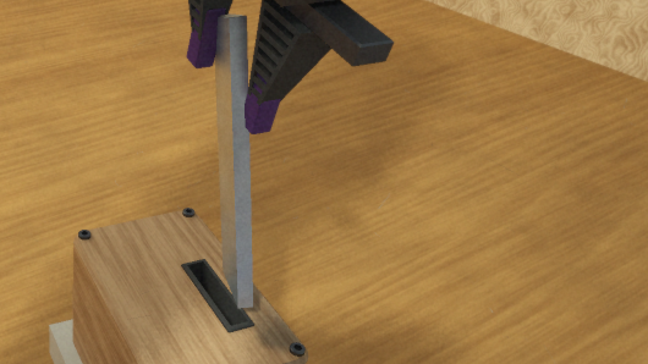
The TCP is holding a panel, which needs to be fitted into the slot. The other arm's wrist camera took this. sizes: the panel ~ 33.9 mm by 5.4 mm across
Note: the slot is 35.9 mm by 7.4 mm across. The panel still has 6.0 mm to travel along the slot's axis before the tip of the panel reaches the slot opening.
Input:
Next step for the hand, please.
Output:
Swing the panel's upper end 13° right and 17° to the near side, pivoting on its bottom. Twist it 21° counterclockwise, as seen from its upper end. Move the panel 7.4 mm left and 2.0 mm to the far side. Then guide it straight in.
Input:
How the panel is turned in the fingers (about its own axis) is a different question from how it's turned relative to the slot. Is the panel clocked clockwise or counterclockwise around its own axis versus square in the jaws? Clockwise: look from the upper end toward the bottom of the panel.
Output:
Clockwise
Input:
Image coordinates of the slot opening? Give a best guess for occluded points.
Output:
(216, 291)
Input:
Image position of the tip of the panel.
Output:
(237, 288)
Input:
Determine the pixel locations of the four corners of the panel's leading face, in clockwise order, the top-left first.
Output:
(222, 271), (236, 270), (253, 307), (238, 308)
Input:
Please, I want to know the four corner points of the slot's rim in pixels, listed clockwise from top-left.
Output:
(187, 265), (203, 261), (248, 321), (230, 325)
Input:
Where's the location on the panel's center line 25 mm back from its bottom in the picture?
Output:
(235, 227)
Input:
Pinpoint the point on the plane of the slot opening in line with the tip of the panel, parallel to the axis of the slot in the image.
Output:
(234, 299)
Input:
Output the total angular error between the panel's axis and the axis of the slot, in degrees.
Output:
21°
